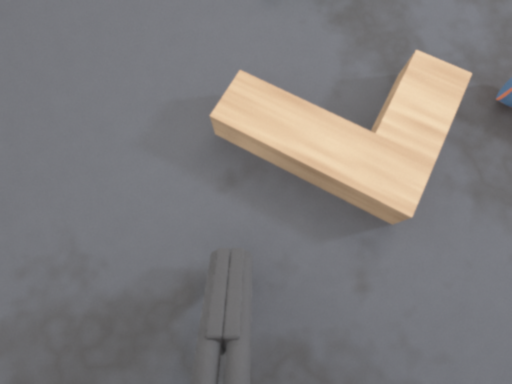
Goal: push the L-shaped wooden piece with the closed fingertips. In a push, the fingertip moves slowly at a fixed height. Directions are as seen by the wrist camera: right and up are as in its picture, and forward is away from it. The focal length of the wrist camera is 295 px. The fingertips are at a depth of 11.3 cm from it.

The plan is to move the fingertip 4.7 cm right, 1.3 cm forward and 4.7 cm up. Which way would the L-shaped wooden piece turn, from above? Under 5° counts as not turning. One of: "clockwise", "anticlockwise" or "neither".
neither
